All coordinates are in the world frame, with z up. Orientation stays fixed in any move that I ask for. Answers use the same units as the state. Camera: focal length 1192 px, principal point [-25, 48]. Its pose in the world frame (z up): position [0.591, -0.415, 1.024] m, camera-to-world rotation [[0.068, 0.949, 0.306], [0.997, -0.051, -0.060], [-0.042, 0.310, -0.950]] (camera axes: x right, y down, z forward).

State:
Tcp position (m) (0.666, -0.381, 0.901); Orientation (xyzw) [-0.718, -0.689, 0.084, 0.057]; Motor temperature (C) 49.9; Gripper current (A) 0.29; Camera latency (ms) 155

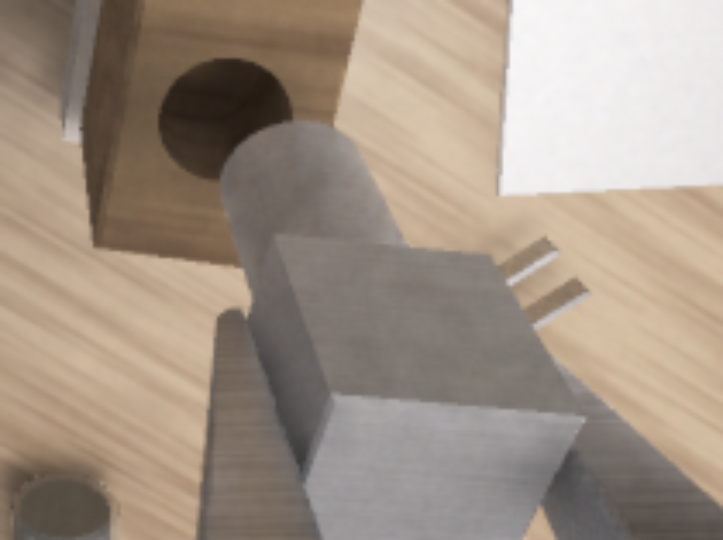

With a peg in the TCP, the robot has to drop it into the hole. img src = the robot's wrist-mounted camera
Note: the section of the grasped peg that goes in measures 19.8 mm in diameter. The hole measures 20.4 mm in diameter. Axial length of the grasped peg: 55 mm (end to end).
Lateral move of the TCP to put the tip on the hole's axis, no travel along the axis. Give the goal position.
(0.665, -0.387, 0.901)
